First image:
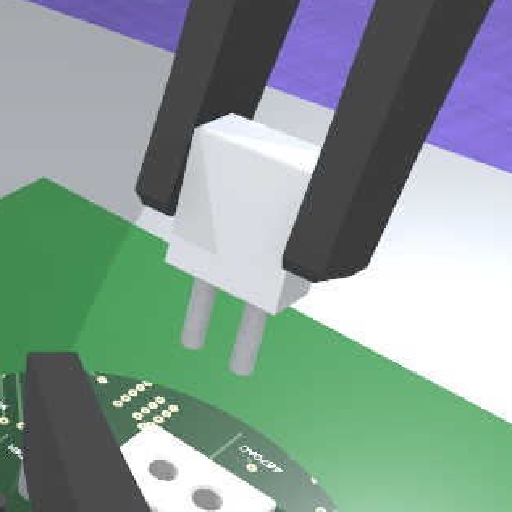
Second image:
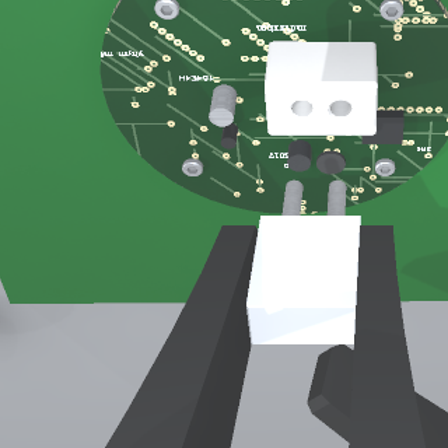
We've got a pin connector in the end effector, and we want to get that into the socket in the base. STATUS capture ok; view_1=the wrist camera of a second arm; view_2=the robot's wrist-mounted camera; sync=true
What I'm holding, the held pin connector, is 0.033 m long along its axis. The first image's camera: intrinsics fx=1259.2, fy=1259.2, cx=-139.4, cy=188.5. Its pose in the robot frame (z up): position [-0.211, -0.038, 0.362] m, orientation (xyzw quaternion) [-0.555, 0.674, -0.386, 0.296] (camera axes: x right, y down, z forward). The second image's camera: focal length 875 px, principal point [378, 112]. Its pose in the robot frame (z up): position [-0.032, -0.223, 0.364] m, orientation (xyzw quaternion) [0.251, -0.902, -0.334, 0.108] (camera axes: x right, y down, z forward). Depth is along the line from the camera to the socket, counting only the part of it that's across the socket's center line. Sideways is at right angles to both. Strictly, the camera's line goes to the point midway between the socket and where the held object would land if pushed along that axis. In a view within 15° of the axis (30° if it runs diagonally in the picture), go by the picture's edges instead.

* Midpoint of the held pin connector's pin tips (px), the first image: [215, 356]
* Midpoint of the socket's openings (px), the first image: [185, 482]
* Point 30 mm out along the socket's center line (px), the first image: [221, 324]
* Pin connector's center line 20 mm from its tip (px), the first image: [247, 232]
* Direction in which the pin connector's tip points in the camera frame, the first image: [-0.09, 0.89, 0.45]
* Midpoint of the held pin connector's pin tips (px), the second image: [316, 186]
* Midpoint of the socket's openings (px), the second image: [321, 110]
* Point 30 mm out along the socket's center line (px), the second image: [318, 219]
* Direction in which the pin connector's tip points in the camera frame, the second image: [0.00, -0.58, 0.82]
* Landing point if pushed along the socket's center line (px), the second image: [319, 105]
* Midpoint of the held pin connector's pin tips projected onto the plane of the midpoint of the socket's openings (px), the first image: [188, 476]

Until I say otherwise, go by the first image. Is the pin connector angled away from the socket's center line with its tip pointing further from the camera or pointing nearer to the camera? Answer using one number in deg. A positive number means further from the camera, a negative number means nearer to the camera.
-6

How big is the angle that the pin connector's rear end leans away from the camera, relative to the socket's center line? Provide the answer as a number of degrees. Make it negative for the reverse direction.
+6

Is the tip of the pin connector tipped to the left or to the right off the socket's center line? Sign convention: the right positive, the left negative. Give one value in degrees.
-1

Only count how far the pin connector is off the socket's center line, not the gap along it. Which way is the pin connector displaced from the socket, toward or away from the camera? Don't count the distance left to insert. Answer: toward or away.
away

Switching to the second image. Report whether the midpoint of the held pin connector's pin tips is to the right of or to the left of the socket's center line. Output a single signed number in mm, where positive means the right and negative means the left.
-1

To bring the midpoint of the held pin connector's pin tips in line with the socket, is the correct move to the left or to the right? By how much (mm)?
1 mm right
